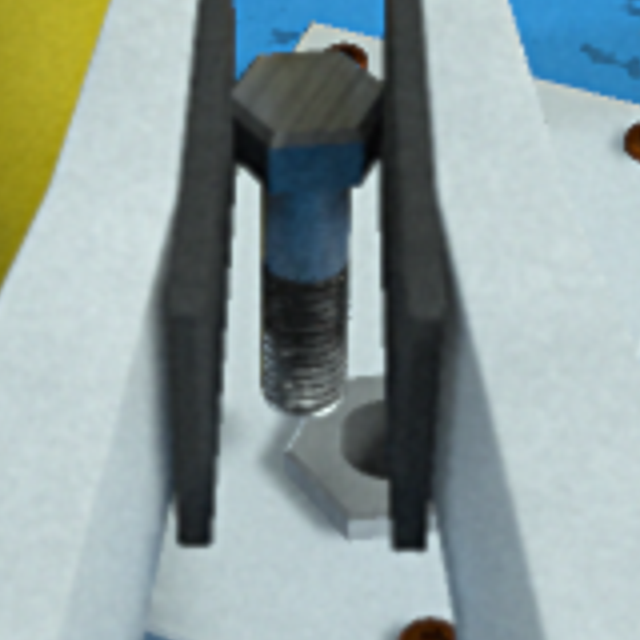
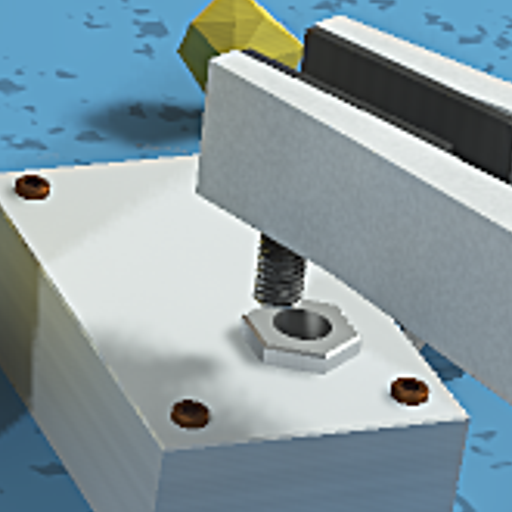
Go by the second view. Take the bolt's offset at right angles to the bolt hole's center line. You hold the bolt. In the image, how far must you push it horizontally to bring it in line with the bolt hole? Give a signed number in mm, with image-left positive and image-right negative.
-3.4 mm
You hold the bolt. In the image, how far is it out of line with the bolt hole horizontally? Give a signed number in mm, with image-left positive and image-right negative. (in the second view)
+3.4 mm
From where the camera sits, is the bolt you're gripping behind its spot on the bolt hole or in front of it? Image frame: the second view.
In front
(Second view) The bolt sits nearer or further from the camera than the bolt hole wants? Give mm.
Nearer, 4.9 mm.
